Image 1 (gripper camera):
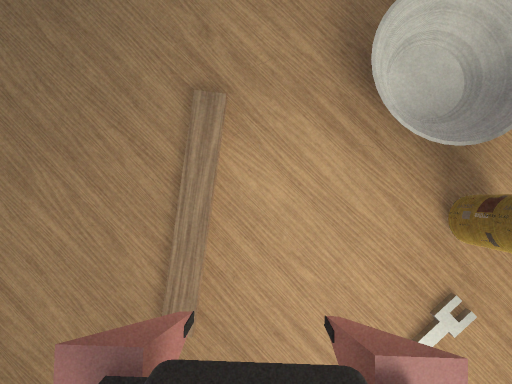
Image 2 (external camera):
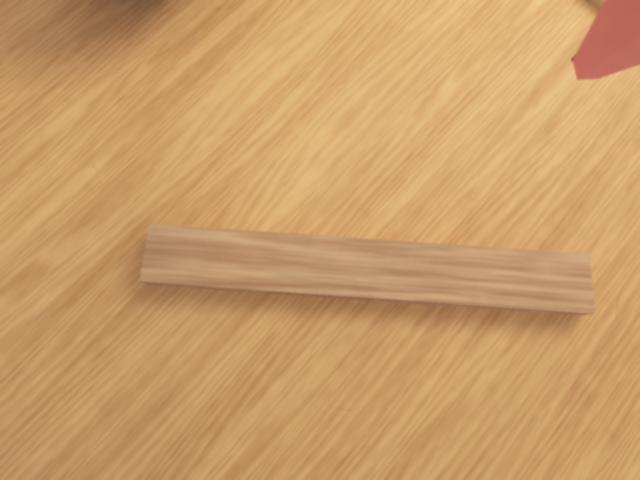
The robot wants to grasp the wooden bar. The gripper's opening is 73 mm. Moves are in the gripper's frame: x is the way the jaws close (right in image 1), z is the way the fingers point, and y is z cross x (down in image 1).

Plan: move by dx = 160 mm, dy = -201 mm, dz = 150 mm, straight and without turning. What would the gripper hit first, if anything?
The bowl

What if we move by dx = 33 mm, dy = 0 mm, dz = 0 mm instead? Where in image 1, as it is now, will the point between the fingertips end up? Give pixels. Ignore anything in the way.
[317, 320]
